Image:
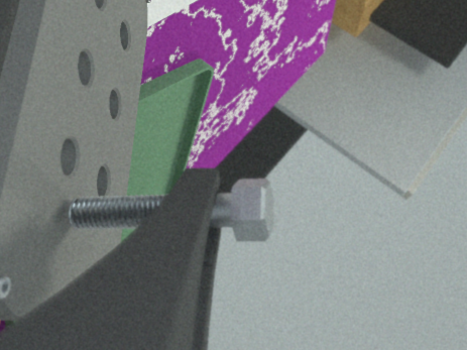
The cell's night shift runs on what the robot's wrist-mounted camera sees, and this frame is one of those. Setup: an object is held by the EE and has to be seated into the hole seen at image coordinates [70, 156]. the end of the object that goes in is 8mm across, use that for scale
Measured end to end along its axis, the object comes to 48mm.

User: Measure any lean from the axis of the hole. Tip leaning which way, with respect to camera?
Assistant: Away from the camera.
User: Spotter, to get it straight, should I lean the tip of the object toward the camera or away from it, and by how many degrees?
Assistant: Toward the camera, 8°
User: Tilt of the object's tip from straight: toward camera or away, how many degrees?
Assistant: Away, 8°
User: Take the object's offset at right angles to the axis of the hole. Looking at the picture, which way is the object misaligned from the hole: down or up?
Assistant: Down
